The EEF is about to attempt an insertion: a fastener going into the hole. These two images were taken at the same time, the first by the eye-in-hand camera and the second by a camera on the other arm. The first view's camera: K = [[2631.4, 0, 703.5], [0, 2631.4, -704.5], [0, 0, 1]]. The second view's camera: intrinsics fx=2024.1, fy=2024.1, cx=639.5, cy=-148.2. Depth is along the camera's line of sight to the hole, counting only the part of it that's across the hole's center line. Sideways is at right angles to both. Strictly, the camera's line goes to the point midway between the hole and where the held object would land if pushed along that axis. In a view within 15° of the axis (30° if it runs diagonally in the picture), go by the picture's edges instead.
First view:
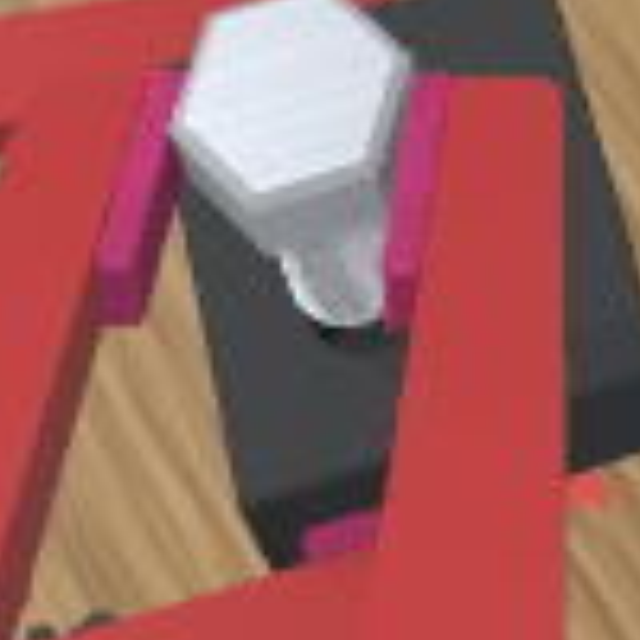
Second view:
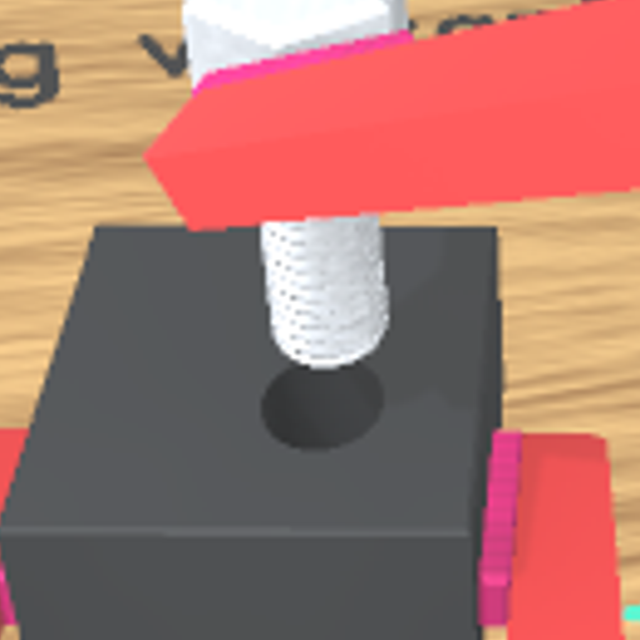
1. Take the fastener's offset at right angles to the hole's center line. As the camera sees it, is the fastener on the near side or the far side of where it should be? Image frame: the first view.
the near side
